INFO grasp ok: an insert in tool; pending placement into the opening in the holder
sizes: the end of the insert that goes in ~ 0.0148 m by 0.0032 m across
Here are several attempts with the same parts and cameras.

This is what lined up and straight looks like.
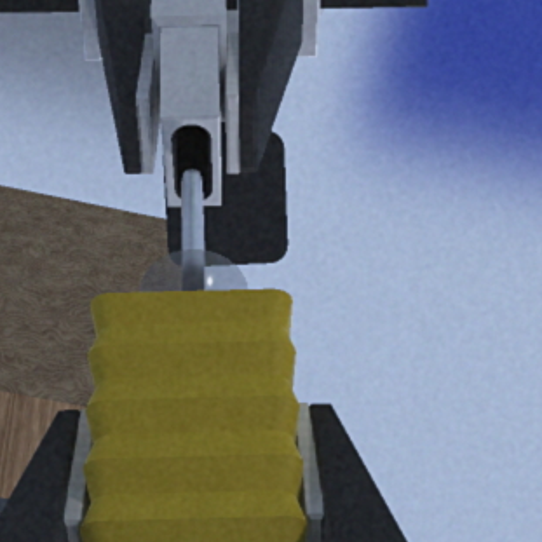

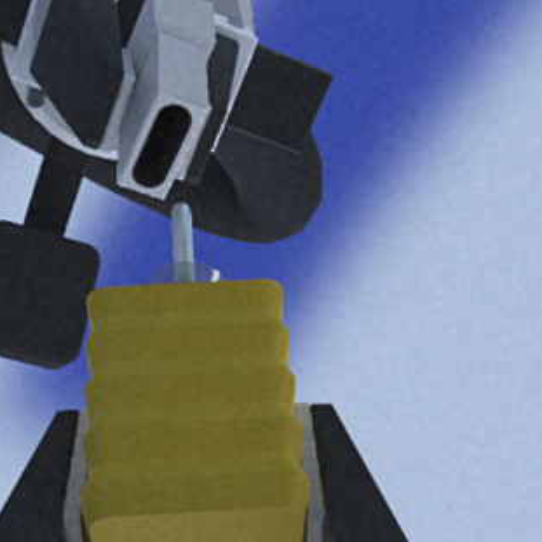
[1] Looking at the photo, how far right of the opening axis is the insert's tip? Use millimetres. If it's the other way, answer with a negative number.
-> 3.3
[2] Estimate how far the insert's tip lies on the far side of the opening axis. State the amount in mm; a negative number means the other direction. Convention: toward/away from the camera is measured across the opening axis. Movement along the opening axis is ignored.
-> 2.9
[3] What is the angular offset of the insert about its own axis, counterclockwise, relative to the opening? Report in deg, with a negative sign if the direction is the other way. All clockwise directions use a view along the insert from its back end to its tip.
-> 25
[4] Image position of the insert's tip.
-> (182, 232)
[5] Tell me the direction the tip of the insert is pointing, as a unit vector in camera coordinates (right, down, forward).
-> [-0.06, -0.76, 0.65]
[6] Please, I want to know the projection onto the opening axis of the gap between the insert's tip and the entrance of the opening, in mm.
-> 20.9 mm

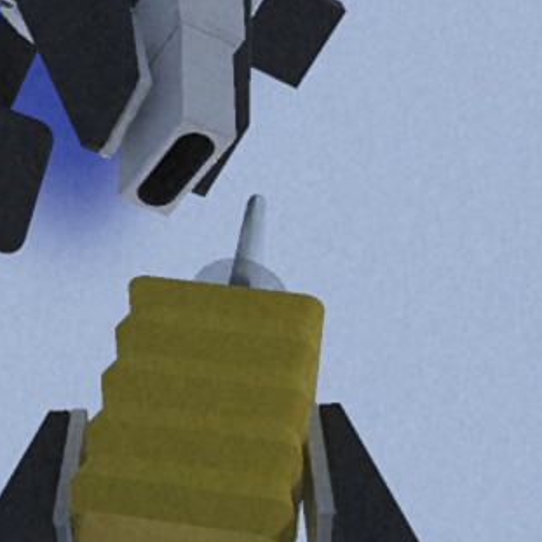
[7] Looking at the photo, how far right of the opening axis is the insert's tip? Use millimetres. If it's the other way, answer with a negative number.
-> 12.9
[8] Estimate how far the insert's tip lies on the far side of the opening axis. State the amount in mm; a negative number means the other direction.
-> 11.3
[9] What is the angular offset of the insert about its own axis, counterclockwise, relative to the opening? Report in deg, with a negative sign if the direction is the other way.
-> 32
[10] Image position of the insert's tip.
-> (257, 223)
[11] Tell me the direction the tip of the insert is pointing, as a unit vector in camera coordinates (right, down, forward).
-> [0.16, -0.78, 0.60]
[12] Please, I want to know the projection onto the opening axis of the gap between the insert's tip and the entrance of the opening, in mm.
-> 1.5 mm

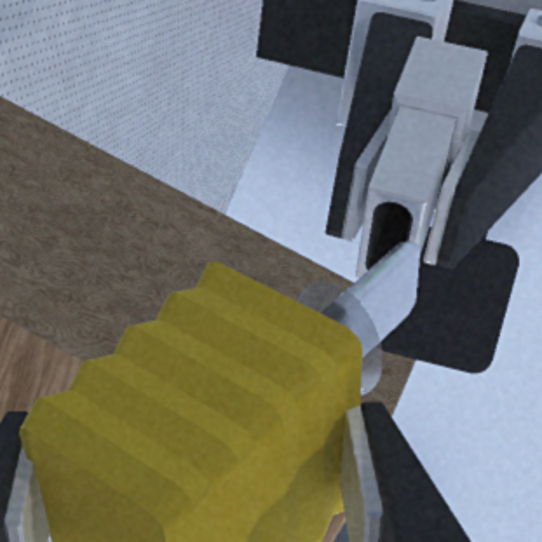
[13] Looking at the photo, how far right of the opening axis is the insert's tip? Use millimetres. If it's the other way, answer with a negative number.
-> 5.0
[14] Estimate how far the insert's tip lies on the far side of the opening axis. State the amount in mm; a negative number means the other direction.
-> -0.6
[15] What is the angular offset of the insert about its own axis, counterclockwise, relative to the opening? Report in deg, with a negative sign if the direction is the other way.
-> 8
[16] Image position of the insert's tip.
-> (410, 273)
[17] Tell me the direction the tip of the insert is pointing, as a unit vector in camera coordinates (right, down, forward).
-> [0.65, -0.59, 0.48]
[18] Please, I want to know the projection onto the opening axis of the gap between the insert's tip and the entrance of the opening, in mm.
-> 5.4 mm

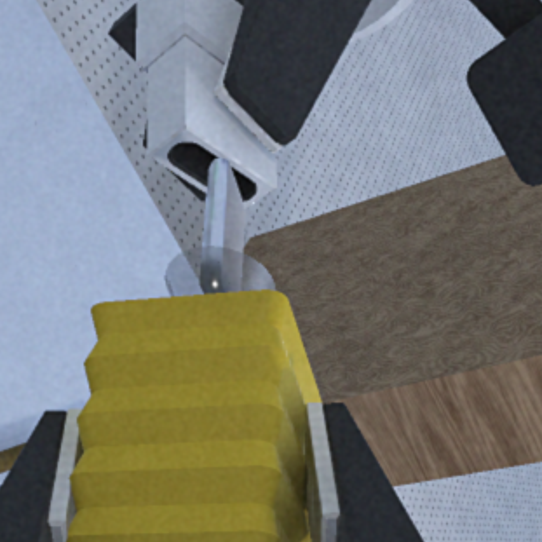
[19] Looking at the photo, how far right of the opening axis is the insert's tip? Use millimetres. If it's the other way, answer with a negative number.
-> 2.3
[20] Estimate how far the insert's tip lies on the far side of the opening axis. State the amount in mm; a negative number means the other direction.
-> -5.0
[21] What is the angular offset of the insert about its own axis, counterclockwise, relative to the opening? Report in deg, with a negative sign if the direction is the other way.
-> -32
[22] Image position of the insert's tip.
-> (228, 184)
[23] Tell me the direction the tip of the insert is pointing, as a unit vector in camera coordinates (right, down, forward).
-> [0.06, -0.90, 0.44]
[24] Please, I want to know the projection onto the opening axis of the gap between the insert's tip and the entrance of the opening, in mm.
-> 6.9 mm

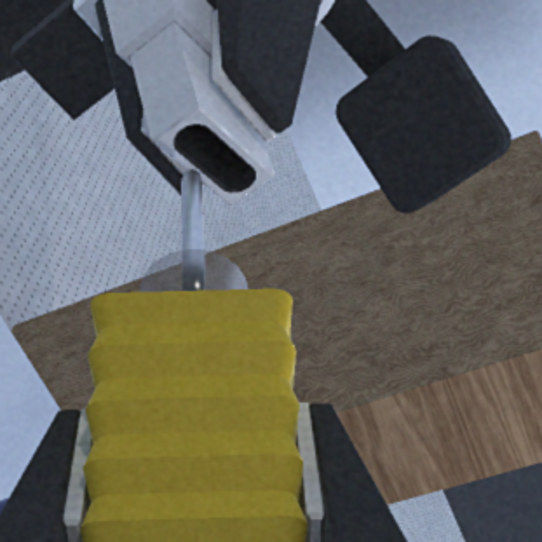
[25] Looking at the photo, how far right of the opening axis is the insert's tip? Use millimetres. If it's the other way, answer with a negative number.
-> -5.1
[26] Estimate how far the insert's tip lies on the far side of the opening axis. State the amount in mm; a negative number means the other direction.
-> 3.7
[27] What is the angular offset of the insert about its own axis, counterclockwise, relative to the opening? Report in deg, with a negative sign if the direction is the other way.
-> -36
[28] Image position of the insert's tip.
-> (192, 196)
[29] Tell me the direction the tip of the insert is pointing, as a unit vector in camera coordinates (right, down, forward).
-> [-0.02, -0.87, 0.50]
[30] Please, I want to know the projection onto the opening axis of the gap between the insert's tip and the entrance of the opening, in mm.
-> 2.6 mm

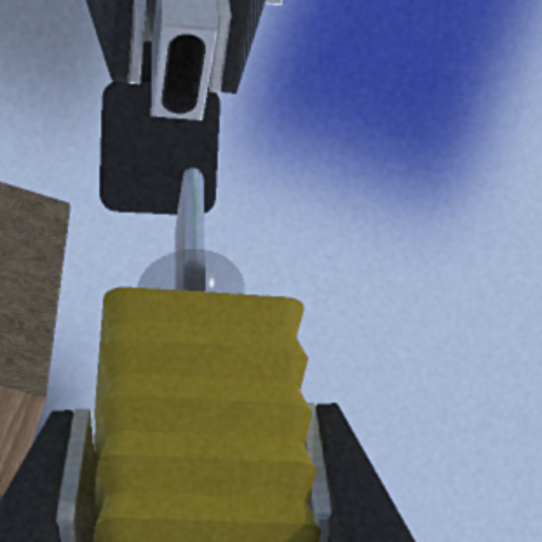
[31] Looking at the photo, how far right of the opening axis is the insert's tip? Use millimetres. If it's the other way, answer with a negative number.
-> 0.8
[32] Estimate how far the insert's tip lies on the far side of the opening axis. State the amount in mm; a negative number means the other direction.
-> -0.5
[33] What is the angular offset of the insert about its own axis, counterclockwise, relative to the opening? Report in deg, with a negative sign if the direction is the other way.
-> 0
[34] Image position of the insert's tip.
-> (188, 195)
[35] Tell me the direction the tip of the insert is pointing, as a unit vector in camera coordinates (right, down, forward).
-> [-0.02, -0.87, 0.49]
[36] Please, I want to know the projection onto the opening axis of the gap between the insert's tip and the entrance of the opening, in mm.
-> 27.2 mm

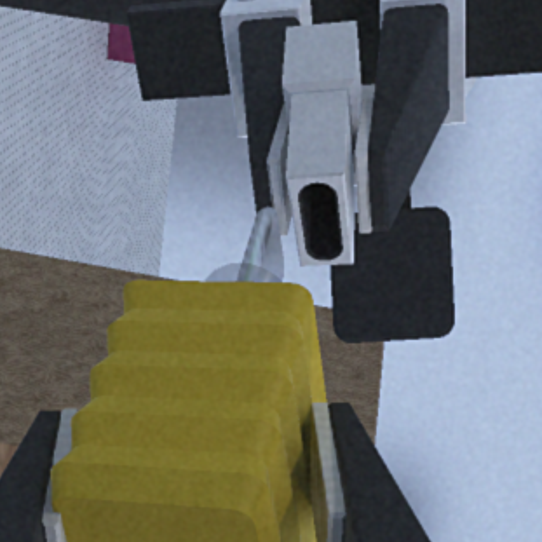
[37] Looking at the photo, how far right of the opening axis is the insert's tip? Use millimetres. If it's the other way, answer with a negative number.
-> -7.8
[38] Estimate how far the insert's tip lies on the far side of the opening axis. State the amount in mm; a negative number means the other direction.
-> 1.3
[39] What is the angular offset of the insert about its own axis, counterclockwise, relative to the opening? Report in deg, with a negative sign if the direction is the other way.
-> 1
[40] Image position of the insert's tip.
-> (272, 237)
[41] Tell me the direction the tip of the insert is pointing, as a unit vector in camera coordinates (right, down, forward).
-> [0.21, -0.74, 0.64]
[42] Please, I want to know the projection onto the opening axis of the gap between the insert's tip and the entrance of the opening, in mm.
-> 2.5 mm
